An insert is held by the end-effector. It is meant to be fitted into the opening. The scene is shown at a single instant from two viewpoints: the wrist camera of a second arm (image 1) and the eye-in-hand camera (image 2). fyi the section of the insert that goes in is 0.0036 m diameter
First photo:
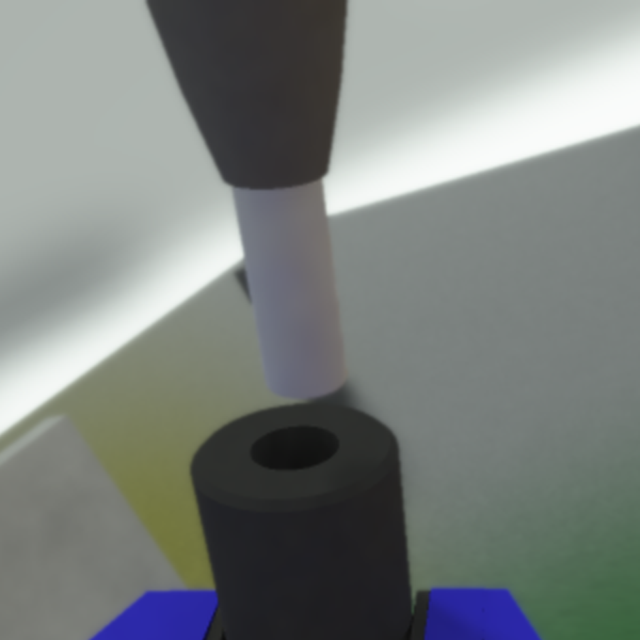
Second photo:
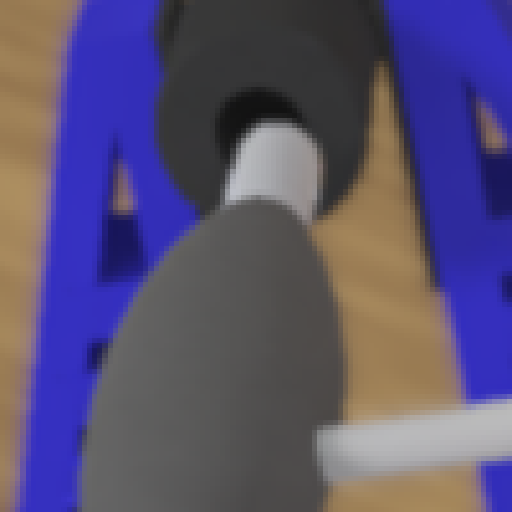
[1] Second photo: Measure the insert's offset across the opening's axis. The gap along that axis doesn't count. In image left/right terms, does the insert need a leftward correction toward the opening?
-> Yes
